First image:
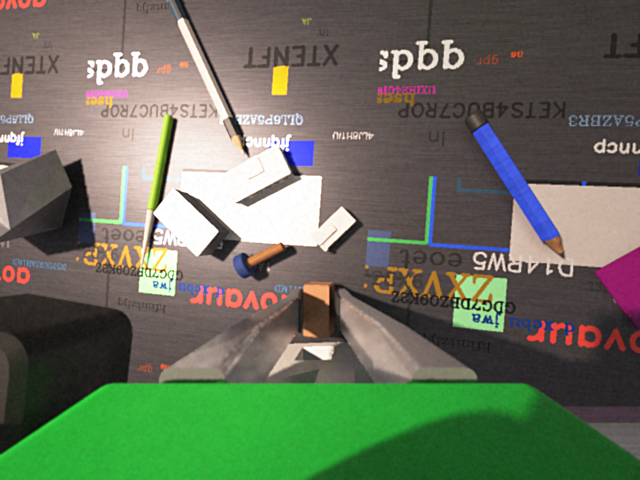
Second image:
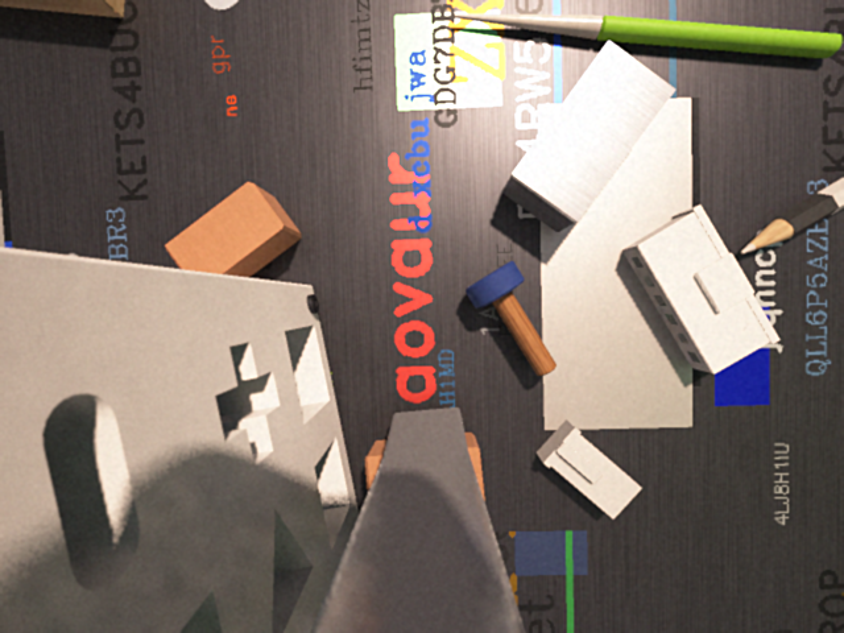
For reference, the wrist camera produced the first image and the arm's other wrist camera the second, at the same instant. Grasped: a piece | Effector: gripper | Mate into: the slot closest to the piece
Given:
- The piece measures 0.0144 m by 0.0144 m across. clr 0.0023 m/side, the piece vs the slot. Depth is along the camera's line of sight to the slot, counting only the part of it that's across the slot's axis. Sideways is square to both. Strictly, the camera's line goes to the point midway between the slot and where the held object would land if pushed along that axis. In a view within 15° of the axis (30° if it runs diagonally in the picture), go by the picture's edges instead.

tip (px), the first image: (319, 333)
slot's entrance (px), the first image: (315, 352)
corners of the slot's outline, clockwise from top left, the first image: (302, 347), (335, 345), (331, 359), (294, 360)
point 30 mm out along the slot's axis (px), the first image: (310, 297)
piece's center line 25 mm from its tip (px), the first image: (319, 289)
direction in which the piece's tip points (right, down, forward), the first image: [0.00, 1.00, 0.00]
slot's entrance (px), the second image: (334, 488)
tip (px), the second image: (371, 476)
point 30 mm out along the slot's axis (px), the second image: (454, 466)
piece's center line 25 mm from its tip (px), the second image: (466, 467)
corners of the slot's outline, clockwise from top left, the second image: (336, 436), (350, 505), (331, 550), (314, 467)
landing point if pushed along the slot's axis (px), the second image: (342, 481)
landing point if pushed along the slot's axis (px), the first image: (320, 348)
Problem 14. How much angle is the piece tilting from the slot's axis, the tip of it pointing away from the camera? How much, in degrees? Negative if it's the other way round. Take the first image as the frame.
1.1
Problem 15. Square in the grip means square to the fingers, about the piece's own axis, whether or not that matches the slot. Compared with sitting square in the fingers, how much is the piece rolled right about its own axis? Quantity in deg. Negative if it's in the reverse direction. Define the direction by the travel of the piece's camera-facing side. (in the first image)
-14.3
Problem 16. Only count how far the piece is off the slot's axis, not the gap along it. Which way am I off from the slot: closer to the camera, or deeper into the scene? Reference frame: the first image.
Deeper into the scene.
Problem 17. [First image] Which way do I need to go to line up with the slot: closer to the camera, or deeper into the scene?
Closer to the camera.
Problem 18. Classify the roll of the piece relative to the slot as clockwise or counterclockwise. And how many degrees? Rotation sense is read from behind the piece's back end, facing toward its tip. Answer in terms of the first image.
clockwise, 5.0°
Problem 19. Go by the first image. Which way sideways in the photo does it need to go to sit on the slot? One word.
left
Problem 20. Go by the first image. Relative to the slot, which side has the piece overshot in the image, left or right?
Right
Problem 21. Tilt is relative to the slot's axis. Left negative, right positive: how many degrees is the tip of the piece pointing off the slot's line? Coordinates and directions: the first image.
-5.1°
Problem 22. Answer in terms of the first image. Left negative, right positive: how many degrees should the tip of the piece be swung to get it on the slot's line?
5.1°
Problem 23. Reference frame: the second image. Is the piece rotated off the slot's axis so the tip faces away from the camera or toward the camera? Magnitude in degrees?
toward, 2.0°
